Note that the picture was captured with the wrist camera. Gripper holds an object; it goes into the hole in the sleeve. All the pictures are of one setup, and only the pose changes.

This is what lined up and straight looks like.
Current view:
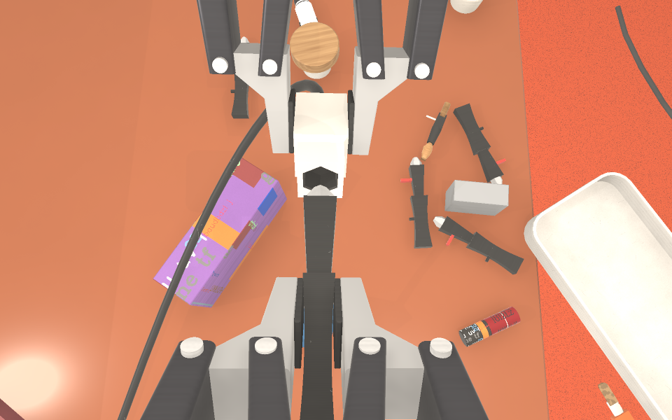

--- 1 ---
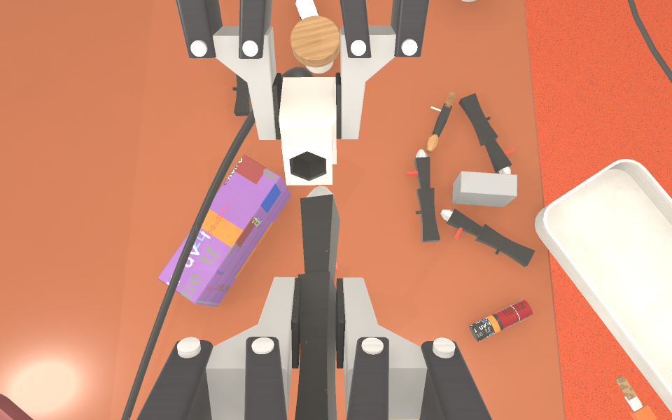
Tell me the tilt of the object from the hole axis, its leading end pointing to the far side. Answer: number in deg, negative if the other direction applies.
0

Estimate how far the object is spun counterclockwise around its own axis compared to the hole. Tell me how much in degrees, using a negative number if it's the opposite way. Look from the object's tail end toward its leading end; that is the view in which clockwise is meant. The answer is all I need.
10

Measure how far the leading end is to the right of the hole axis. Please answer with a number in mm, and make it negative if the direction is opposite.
4

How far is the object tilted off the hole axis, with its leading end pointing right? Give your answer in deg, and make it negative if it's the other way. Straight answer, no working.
0

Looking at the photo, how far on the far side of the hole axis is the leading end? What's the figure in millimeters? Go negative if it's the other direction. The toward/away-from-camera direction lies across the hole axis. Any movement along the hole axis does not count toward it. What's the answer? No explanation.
7

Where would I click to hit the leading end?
(321, 189)

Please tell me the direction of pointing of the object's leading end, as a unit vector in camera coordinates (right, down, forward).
[-0.02, -0.76, 0.64]

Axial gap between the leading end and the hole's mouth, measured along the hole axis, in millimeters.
3 mm

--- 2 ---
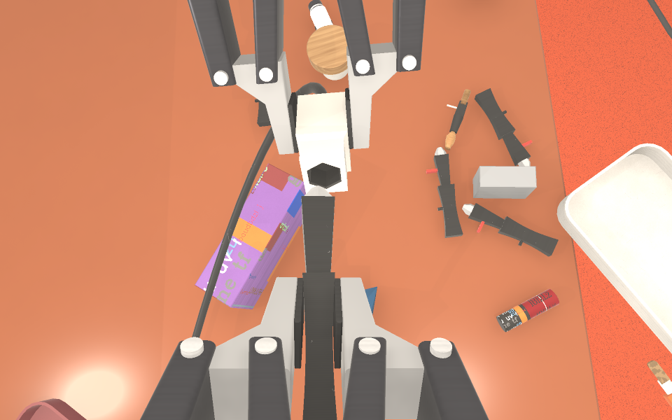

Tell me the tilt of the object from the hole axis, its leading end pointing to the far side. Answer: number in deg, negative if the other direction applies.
0

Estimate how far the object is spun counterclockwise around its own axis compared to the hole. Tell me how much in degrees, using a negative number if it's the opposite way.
-7

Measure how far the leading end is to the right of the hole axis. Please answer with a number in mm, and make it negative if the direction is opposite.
-2

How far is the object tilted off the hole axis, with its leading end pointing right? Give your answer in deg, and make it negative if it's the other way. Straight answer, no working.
-1

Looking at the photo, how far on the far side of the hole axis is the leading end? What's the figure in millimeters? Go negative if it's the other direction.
-5

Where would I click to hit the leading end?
(317, 190)

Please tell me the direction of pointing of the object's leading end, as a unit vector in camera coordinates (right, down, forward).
[-0.04, -0.76, 0.65]

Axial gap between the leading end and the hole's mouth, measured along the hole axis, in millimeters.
12 mm

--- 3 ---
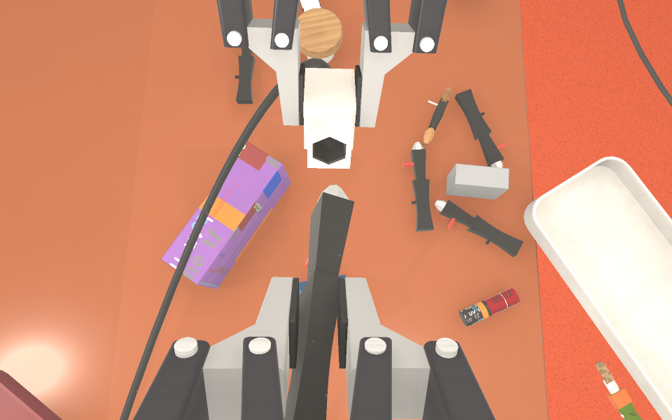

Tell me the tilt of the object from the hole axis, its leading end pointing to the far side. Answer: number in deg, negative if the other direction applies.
0

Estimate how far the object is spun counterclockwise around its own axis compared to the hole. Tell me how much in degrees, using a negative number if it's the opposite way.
-17

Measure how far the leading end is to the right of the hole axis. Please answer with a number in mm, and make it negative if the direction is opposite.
2

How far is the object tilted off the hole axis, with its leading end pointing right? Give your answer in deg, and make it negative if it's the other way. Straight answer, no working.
6

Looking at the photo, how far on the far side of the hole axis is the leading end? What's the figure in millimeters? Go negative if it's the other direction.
1

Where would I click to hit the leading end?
(334, 189)

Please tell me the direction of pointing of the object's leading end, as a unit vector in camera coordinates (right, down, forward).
[0.09, -0.77, 0.63]

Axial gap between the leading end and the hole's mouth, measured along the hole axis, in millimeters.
17 mm

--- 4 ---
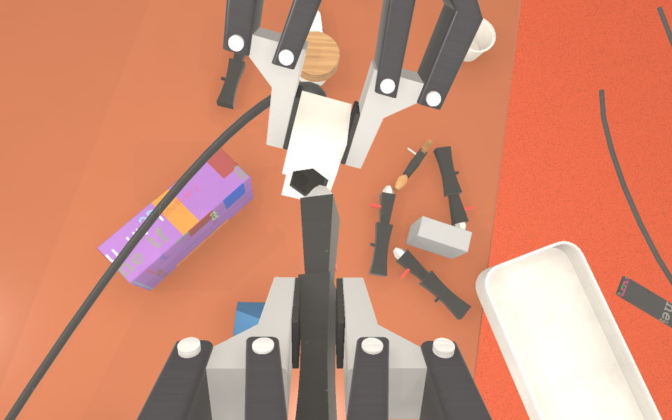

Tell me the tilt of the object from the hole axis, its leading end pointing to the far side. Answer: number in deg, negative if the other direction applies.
-2

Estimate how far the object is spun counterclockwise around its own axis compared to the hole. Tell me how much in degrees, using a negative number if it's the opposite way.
24

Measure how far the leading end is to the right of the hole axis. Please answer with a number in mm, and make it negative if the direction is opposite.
4

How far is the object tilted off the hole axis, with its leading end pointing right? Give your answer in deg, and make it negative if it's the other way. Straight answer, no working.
-6

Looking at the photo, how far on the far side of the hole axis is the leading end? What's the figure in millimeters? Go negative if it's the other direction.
2

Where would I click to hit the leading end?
(320, 189)

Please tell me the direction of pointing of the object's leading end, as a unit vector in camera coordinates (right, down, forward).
[-0.02, -0.77, 0.64]

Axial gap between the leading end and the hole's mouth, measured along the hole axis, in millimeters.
0 mm
